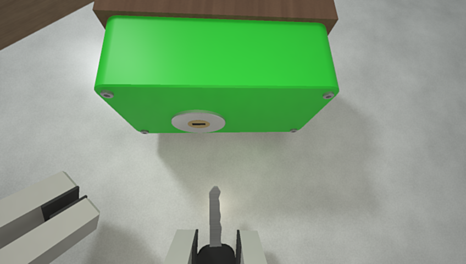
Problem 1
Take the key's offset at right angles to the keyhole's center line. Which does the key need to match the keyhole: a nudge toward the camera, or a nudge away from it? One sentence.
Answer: It needs a nudge toward the camera.
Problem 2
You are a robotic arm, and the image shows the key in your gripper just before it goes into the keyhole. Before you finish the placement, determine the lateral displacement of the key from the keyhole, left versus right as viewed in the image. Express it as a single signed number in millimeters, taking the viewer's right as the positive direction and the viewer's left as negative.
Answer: +9.4 mm
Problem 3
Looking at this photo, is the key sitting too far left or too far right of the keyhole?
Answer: It's sitting too far right.
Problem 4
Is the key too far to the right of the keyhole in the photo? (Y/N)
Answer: Y
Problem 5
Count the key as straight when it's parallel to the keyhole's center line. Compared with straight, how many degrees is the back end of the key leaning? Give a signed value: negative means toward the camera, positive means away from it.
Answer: +22°
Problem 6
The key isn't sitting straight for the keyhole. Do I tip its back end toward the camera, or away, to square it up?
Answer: Toward
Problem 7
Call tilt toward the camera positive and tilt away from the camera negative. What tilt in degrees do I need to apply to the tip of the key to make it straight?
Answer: -22°
